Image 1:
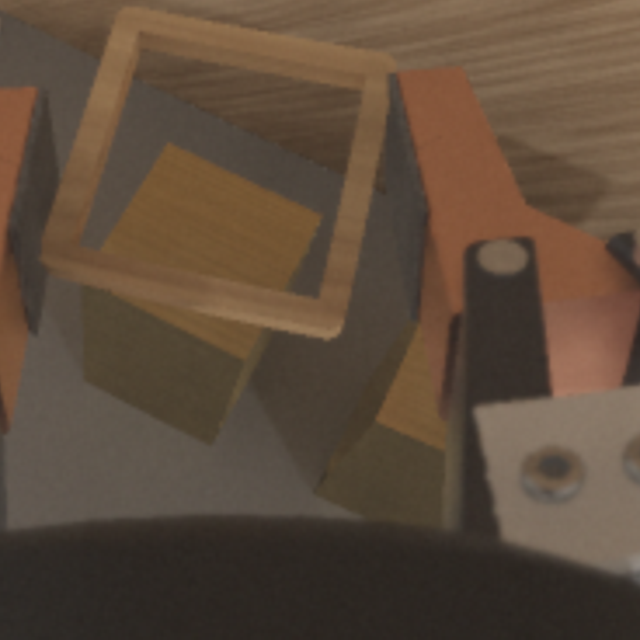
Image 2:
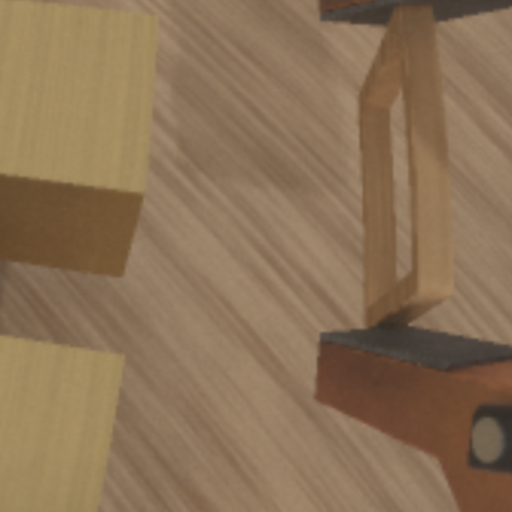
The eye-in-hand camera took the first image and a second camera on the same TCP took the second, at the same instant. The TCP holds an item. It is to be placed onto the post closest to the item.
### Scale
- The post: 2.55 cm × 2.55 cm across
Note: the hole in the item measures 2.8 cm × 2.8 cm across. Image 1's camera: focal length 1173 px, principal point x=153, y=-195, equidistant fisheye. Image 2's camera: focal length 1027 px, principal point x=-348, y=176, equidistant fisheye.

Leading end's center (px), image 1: x=224, y=173
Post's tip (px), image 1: x=205, y=247
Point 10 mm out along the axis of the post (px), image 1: x=211, y=218
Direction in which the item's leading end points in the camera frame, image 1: [0.09, 0.64, 0.77]
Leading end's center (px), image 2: x=384, y=180
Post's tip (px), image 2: x=142, y=151
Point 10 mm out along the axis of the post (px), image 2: x=214, y=161
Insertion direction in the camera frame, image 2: [-0.91, -0.13, 0.40]
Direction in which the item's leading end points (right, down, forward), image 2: [-0.87, 0.00, 0.49]
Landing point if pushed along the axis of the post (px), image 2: x=144, y=146
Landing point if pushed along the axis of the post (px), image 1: x=201, y=277

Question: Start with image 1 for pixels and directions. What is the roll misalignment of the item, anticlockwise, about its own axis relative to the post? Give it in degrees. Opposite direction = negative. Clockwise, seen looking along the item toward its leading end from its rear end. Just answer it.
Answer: 13

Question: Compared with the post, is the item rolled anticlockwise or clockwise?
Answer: Anticlockwise

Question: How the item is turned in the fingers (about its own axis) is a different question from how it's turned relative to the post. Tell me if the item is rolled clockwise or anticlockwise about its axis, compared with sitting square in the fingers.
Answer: Clockwise

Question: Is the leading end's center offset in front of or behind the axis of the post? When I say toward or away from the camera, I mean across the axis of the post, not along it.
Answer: In front

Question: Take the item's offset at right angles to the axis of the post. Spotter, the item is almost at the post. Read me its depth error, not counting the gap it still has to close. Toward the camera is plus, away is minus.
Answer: +5 mm

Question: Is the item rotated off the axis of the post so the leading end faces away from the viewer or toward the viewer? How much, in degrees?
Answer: Away, 7 deg

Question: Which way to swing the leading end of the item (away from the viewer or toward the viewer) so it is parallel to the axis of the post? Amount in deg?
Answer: Toward, 7 deg

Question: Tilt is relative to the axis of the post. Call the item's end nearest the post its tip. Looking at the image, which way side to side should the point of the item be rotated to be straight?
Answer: Left

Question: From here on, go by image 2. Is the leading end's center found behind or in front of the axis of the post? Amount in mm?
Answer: In front, 5 mm

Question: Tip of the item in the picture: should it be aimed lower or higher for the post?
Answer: higher

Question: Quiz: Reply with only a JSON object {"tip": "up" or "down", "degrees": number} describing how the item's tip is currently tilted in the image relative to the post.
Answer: {"tip": "down", "degrees": 8}
